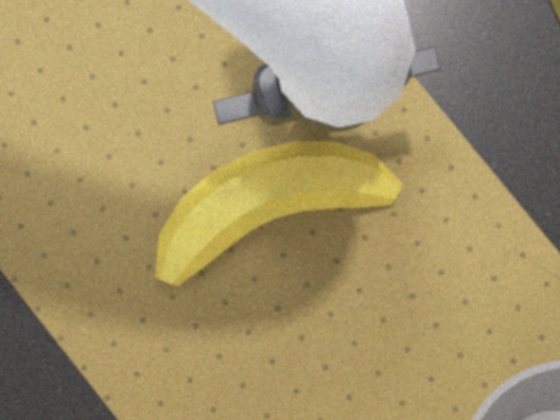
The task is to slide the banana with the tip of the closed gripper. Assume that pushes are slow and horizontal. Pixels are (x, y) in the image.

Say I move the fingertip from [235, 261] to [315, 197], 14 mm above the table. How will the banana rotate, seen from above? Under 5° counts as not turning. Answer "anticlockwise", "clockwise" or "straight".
anticlockwise

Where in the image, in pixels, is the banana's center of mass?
[267, 197]

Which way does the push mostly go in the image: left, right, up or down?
right
